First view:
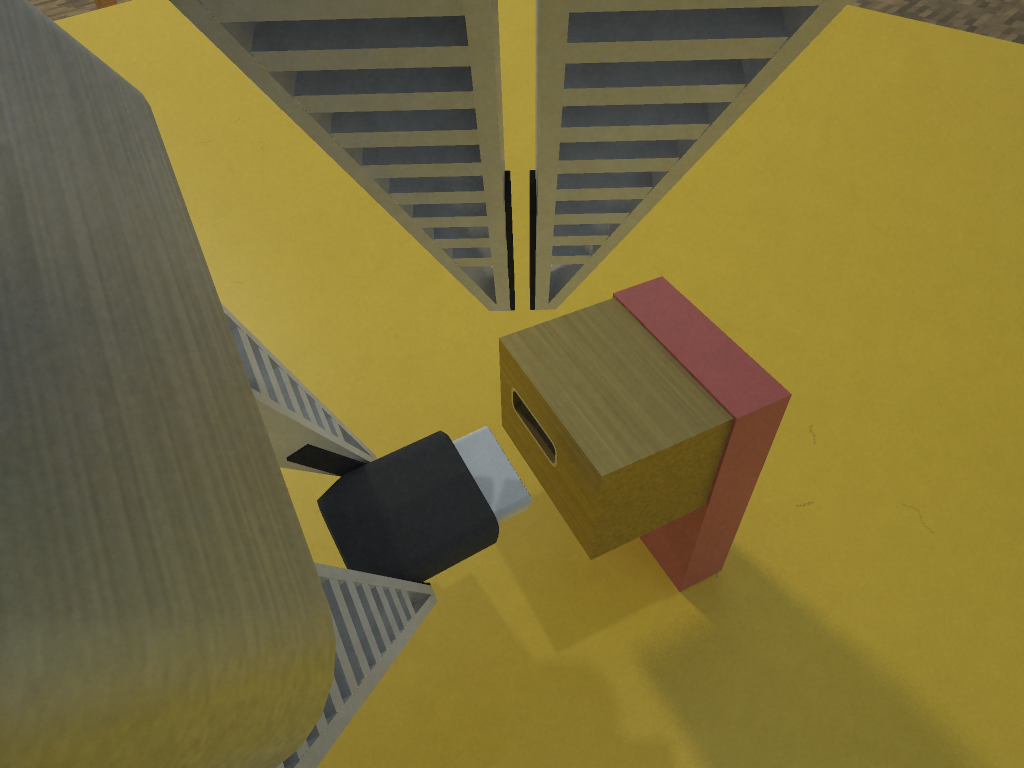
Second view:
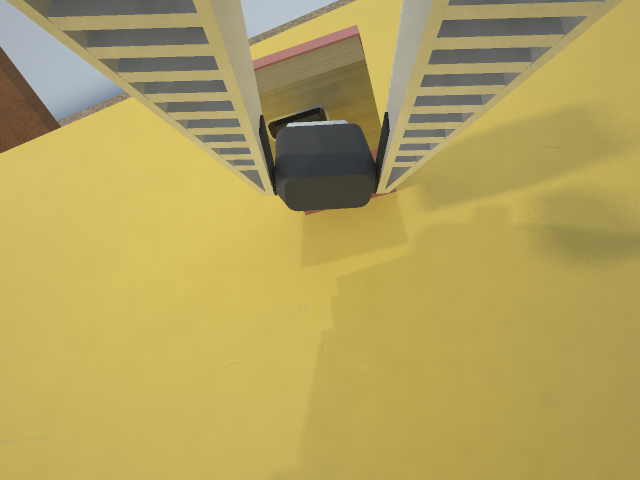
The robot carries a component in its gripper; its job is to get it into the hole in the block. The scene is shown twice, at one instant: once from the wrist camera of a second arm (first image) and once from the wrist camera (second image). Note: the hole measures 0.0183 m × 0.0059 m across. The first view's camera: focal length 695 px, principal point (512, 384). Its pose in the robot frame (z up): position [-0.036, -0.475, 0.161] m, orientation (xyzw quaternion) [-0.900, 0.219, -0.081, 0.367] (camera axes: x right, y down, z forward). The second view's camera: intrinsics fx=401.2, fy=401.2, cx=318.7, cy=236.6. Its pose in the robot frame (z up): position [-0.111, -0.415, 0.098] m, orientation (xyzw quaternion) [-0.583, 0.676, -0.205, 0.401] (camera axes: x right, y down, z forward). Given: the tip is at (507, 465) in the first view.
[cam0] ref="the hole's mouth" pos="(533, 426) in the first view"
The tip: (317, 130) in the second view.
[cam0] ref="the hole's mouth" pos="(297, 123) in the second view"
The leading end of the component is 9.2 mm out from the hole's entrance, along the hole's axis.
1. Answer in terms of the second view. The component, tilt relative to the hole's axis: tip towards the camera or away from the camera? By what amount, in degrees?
1.5° away

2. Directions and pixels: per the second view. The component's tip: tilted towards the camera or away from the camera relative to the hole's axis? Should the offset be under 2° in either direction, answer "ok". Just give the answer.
ok

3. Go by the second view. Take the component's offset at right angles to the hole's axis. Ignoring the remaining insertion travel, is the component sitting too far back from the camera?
No.

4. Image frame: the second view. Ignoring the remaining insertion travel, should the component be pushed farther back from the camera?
Yes.

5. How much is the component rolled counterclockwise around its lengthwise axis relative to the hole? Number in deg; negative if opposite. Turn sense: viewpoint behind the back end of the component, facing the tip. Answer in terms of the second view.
-16.1

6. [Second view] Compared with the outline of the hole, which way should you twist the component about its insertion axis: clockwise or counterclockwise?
Twist it counterclockwise.

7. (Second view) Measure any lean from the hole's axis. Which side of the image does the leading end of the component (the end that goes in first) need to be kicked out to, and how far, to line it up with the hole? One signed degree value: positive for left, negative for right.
-4.1°

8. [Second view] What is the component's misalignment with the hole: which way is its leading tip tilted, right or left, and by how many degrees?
Left, 4.1 degrees

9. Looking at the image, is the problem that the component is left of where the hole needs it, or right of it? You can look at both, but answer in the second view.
It's right of it.
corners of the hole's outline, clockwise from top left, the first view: (513, 387), (555, 447), (554, 466), (513, 406)
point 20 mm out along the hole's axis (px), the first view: (443, 462)
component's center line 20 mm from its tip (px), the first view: (415, 511)
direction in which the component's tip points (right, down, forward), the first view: [0.85, -0.38, 0.35]
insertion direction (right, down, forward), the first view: [0.89, -0.33, 0.31]
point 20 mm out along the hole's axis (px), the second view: (294, 153)
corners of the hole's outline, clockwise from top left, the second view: (266, 123), (322, 105), (328, 123), (273, 140)
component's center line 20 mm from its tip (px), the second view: (322, 162)
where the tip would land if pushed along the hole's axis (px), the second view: (317, 117)
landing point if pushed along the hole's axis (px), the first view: (548, 448)

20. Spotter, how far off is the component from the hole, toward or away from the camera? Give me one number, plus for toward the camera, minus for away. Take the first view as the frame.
+4 mm
